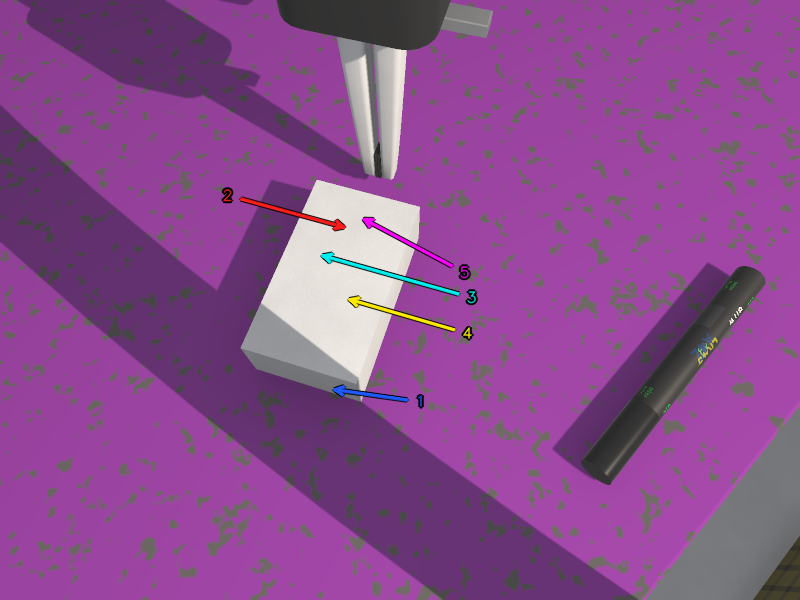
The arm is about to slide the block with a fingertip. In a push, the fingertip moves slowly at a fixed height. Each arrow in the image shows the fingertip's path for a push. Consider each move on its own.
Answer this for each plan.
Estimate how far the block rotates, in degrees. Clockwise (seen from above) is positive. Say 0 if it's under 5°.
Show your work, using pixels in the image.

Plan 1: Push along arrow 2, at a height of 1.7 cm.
Center of mass: [338, 287]
Path: [241, 199] to [343, 226]
Looking along the push, its line passes 3.5 cm left of the center of mass.
Pushing on the left turns it clockwise.
Answer: 22

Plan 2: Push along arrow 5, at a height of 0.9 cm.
Center of mass: [338, 287]
Path: [451, 265] to [364, 219]
Looking along the push, its line passes 4.5 cm right of the center of mass.
Pushing on the right turns it counterclockwise.
Answer: -33

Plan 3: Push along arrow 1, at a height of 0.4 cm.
Center of mass: [338, 287]
Path: [406, 399] to [335, 389]
Looking along the push, its line passes 5.1 cm left of the center of mass.
Pushing on the left turns it clockwise.
Answer: 19
